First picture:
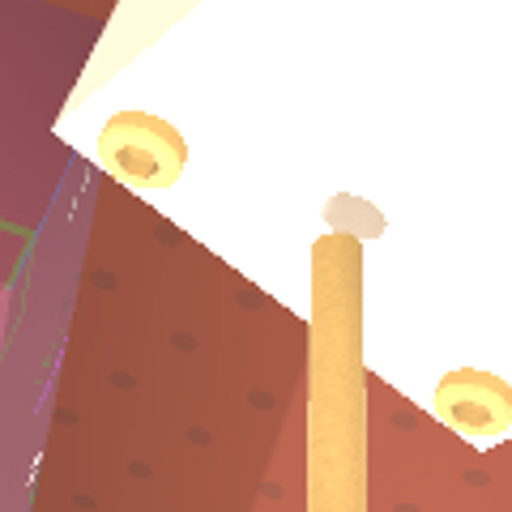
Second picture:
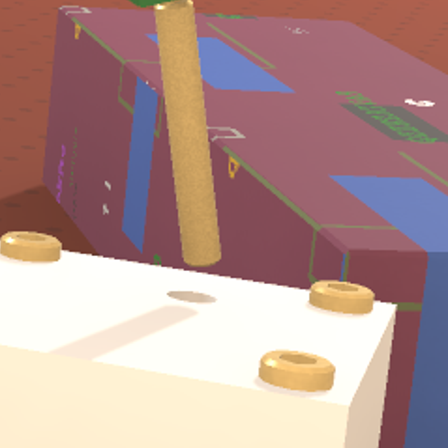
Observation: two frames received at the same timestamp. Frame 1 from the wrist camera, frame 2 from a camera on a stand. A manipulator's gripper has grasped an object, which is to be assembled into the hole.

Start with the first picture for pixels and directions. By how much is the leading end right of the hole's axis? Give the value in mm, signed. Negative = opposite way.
-0.4

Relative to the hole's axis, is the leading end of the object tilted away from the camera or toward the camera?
away

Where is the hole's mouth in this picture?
(353,217)

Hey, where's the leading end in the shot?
(337,246)

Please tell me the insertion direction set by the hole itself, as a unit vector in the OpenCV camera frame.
[0.28, -0.74, 0.61]

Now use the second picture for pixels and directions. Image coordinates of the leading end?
(202,261)

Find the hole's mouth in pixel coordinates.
(191,296)

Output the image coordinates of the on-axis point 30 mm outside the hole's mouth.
(225,17)

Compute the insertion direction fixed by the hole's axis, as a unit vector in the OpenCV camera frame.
[-0.11, 0.99, 0.11]

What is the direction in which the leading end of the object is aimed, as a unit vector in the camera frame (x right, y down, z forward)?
[0.13, 0.96, 0.25]

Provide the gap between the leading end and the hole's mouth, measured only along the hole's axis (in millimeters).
4.1 mm

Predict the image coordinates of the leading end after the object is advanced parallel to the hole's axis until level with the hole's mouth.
(198,299)

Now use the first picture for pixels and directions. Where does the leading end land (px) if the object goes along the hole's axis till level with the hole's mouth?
(352,206)

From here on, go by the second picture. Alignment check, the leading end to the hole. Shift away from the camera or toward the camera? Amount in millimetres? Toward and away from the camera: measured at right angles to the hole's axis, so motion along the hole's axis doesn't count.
away, 1.0 mm

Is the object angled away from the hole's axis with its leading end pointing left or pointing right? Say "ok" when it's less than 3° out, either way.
right

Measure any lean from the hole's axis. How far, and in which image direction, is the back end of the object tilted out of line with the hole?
12° to the left
